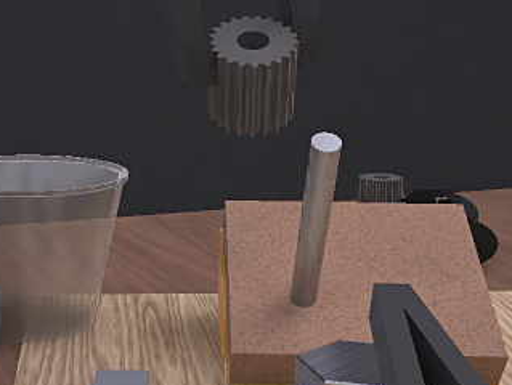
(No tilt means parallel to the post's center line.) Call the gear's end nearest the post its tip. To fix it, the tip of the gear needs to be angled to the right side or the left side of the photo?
It needs to be angled to the left side.

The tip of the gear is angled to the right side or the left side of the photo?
It is angled to the right side.

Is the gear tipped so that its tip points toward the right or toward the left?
Its tip points toward the right.

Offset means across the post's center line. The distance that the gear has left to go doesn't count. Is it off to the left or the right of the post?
left

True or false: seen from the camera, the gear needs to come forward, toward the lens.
True

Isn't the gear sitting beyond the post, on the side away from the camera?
Yes
